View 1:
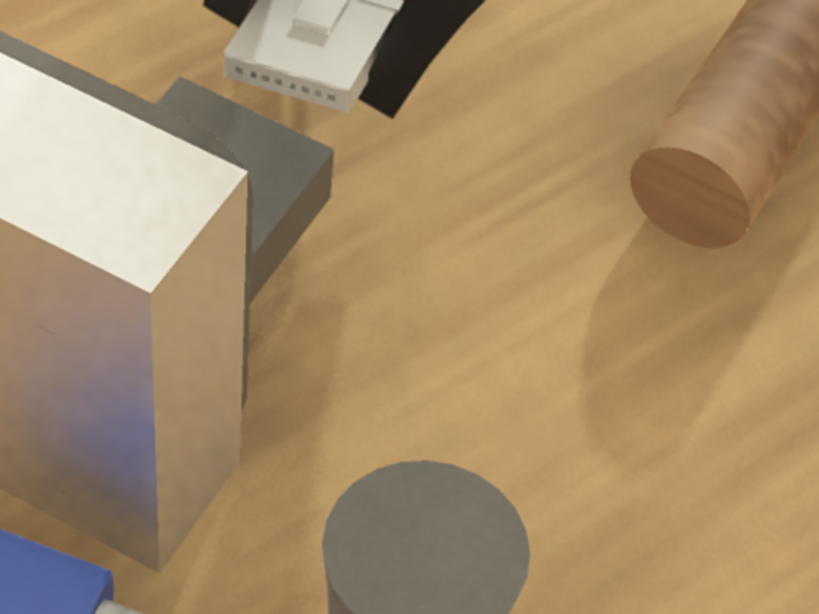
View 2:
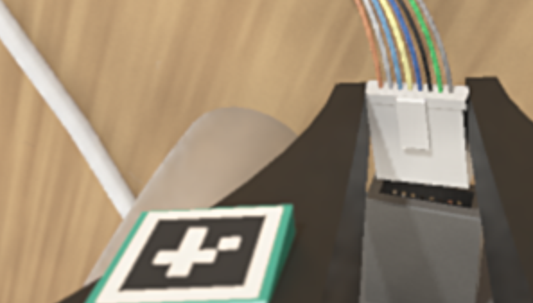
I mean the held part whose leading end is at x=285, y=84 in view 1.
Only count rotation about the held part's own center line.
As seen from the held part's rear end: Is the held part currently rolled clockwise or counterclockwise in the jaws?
clockwise

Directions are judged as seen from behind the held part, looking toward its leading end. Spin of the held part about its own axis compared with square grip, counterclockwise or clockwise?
clockwise

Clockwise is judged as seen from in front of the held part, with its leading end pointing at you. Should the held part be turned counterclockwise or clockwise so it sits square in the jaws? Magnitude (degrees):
clockwise, 17.5°

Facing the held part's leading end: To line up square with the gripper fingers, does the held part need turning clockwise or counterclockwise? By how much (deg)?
clockwise, 17.5°
